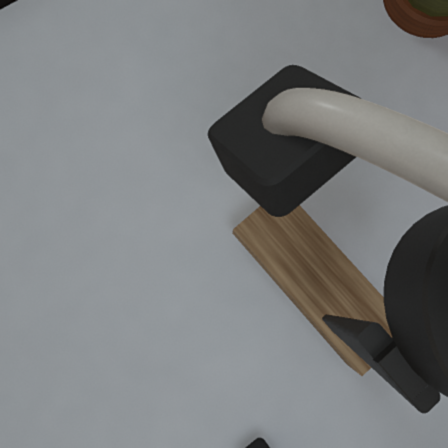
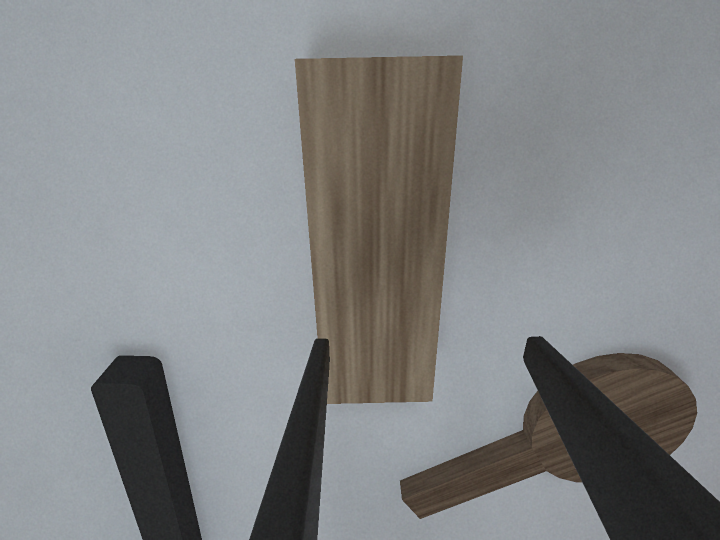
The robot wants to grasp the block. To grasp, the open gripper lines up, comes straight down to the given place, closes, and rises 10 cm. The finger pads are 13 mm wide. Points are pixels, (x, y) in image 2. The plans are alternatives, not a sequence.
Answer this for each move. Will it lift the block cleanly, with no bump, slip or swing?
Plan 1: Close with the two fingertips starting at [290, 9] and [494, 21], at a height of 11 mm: No
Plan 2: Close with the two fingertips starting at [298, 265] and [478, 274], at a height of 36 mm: No
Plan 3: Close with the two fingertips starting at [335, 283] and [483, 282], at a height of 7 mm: No
